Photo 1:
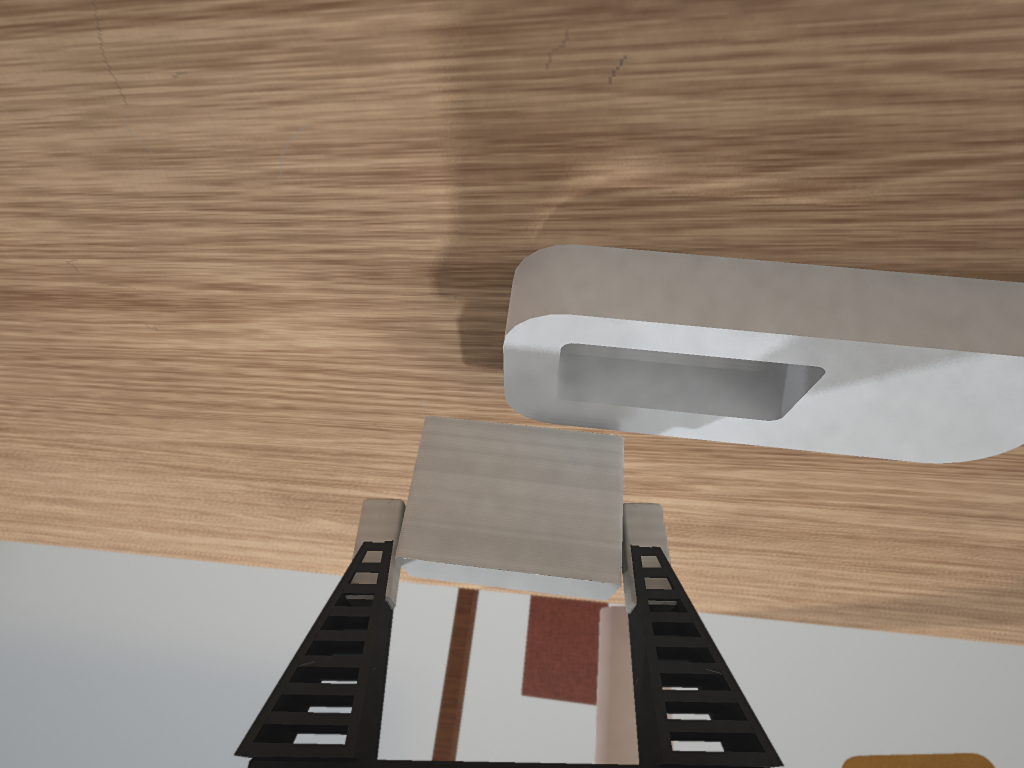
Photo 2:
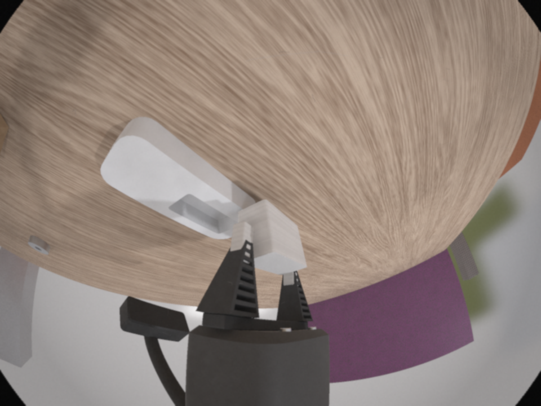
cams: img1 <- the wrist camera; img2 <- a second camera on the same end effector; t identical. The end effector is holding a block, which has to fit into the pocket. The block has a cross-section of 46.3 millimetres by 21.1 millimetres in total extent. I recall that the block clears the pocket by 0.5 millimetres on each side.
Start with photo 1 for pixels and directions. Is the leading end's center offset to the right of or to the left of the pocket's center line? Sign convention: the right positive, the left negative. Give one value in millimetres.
-32.6
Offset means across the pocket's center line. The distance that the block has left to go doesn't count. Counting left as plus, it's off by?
32.6 mm
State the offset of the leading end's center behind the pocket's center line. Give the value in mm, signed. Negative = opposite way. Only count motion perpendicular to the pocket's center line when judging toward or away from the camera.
27.9
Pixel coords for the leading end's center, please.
(523, 443)
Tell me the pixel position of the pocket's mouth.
(678, 385)
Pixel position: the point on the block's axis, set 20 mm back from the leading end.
(513, 524)
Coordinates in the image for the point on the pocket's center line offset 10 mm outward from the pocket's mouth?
(679, 431)
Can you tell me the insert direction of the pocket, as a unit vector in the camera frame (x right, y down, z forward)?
[0.12, -0.87, 0.49]
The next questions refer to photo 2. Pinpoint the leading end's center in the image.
(270, 220)
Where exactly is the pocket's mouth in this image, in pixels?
(205, 216)
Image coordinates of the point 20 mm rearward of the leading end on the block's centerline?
(275, 247)
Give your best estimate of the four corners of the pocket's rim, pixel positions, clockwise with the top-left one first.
(167, 208), (189, 192), (241, 224), (218, 234)
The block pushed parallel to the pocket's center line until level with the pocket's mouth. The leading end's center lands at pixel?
(269, 217)
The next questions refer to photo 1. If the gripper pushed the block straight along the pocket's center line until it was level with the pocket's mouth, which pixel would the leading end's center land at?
(524, 434)
